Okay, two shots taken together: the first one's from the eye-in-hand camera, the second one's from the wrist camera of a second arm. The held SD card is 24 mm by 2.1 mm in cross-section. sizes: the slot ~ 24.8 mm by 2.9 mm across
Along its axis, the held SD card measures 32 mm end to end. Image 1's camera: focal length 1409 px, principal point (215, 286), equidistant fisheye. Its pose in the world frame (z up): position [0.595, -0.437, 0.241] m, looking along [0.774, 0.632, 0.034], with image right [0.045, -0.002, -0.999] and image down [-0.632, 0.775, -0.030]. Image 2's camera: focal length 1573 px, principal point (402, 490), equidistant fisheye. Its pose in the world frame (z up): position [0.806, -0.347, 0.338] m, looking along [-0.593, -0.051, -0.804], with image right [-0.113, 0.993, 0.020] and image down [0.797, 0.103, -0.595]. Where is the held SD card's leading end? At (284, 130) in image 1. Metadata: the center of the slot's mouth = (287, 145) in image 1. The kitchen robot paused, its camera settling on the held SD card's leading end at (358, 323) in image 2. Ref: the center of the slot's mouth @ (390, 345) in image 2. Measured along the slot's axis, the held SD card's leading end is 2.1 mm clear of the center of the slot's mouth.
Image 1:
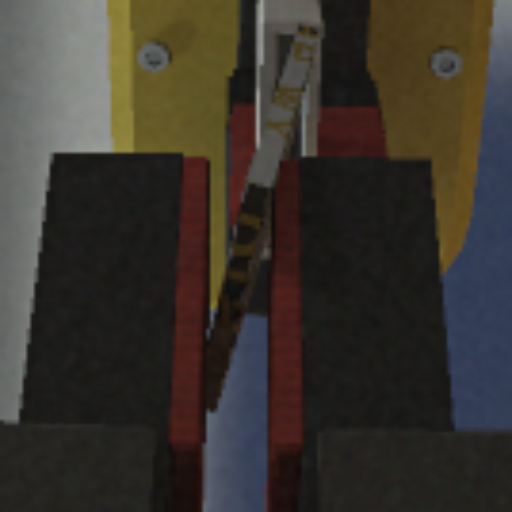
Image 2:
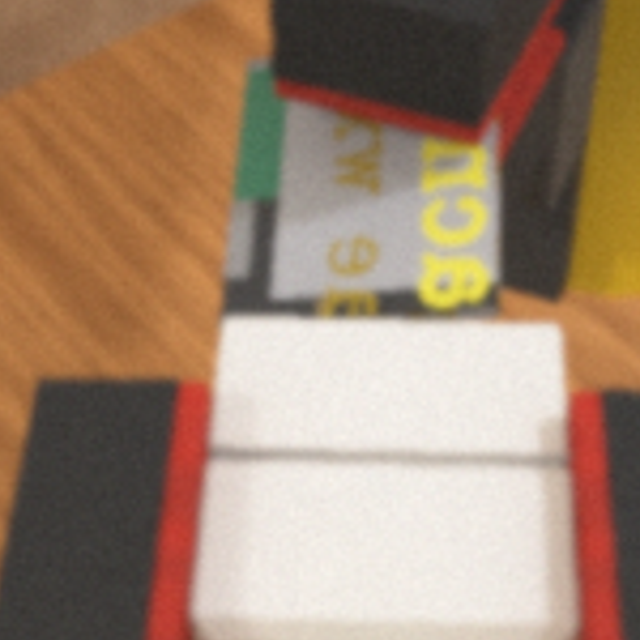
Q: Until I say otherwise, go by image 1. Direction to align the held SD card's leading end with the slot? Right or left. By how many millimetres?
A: 0 mm

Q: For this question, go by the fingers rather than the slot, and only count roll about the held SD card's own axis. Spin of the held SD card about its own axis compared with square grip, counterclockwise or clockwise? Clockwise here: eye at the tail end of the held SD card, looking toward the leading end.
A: clockwise

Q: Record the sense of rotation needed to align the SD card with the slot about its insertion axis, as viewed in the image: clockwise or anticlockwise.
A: anticlockwise

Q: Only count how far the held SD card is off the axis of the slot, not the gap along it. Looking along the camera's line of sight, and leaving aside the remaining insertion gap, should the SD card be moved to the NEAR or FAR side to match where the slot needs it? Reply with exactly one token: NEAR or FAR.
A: FAR

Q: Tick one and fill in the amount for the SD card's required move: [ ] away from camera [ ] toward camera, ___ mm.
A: Away from camera, 3 mm
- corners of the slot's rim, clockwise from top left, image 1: (277, 35), (306, 36), (297, 246), (271, 245)
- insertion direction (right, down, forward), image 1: [0.02, -0.55, 0.83]
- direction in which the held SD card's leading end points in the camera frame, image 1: [0.18, -0.55, 0.82]
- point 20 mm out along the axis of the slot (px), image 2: (394, 188)
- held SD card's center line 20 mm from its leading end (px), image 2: (366, 145)
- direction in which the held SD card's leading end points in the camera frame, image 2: [-0.02, 0.88, -0.48]
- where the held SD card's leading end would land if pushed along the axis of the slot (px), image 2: (357, 341)
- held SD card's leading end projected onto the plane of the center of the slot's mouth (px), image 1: (284, 120)
